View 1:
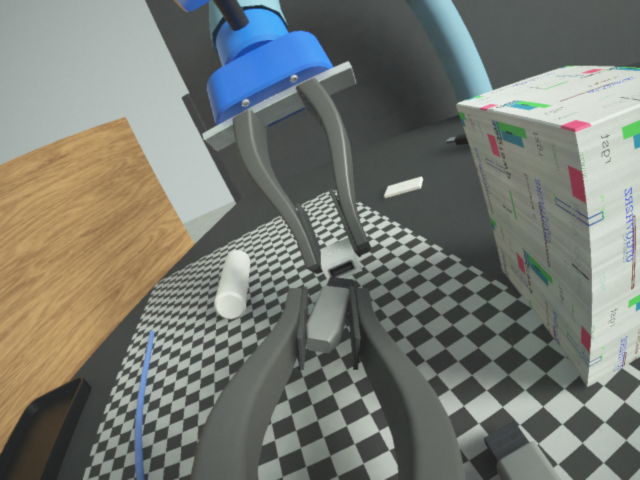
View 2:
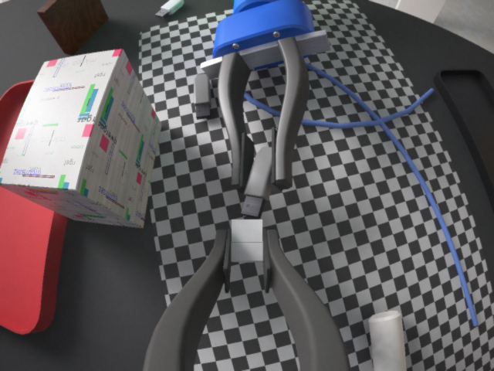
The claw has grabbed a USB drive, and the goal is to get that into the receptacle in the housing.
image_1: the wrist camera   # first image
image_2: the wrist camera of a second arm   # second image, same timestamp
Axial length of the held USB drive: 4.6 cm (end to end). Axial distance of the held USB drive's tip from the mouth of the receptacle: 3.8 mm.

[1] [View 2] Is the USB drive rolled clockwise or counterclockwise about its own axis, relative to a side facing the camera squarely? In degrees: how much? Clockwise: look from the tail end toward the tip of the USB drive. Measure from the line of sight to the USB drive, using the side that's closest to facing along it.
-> 27° clockwise
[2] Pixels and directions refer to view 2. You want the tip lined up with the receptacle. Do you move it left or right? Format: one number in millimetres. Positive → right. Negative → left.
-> -2.1
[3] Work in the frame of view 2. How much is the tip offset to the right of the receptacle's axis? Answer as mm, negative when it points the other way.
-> 2.1
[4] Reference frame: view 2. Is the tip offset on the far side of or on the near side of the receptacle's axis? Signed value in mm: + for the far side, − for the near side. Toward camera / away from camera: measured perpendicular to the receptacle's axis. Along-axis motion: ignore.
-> 4.3
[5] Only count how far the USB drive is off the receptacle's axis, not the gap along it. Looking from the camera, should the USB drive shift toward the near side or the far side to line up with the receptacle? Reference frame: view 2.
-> Near side
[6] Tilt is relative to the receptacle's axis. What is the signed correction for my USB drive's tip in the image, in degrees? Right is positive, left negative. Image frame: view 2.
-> 16°
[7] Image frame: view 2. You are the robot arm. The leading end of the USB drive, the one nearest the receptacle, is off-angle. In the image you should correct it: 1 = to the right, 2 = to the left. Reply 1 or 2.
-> 1
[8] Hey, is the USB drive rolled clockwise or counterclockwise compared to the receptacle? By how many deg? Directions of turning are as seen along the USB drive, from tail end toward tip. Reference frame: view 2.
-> 25° clockwise
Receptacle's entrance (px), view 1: [341, 269]
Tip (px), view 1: [341, 281]
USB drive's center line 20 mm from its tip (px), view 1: [332, 305]
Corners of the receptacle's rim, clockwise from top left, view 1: [328, 270], [351, 260], [354, 268], [332, 277]
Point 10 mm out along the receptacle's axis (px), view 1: [343, 278]
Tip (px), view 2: [250, 216]
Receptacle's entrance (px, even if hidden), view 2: [247, 221]
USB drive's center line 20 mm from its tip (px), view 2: [259, 186]
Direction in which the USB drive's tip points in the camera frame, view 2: [-0.28, 0.92, -0.29]
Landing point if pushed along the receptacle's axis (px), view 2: [250, 222]
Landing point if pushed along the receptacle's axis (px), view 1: [341, 277]
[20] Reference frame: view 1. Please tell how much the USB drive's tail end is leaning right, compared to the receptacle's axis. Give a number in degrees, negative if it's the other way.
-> -16
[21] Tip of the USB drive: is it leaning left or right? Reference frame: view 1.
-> Right.
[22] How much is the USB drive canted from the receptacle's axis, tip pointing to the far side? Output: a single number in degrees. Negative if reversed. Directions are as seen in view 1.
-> -4
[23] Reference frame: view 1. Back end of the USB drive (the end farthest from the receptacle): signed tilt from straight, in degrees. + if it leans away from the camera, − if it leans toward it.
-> 4°
